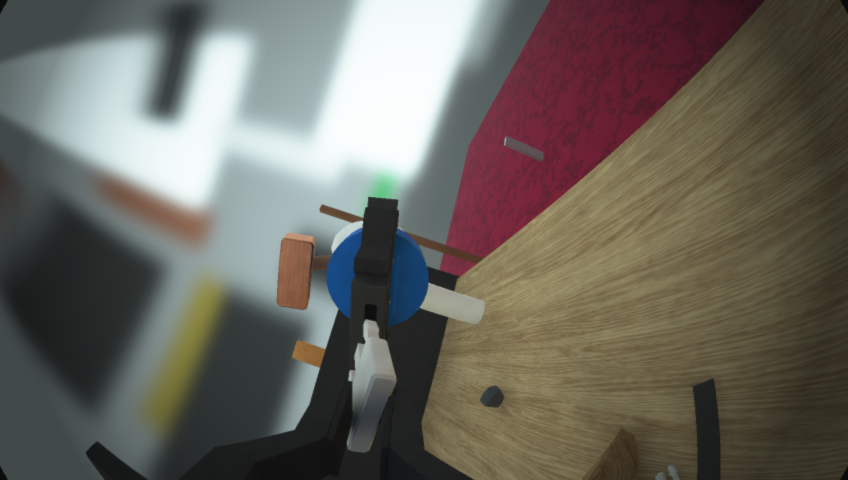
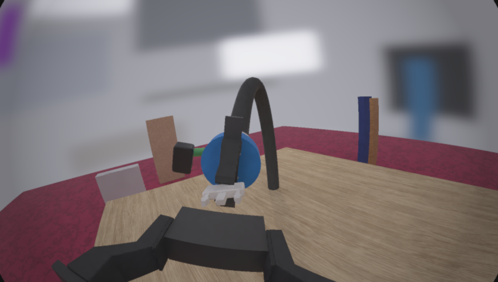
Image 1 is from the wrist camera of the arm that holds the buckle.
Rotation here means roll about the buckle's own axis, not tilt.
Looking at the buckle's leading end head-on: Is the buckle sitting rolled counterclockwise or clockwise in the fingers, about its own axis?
counterclockwise

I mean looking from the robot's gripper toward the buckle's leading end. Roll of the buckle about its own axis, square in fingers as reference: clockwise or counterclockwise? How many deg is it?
13 deg clockwise

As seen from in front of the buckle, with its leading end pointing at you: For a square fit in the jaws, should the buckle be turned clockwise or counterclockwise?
clockwise
